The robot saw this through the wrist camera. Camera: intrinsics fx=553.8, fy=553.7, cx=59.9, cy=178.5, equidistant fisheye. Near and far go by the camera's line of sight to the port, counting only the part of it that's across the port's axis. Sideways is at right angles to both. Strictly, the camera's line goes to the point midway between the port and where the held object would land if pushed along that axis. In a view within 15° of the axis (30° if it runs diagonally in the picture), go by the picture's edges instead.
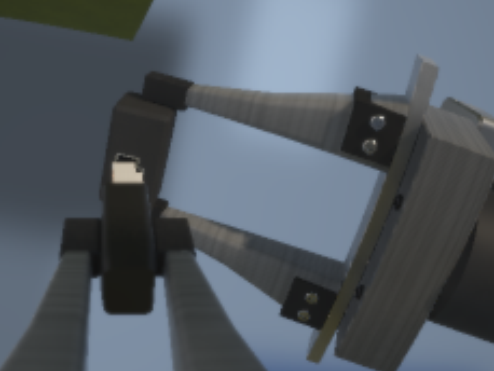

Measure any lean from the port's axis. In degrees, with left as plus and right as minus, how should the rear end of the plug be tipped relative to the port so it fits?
+14.1°
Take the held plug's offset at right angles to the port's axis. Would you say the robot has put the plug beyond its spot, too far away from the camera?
No
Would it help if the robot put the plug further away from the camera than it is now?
Yes
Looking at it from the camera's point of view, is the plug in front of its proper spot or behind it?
front
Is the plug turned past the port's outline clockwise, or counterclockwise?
counterclockwise
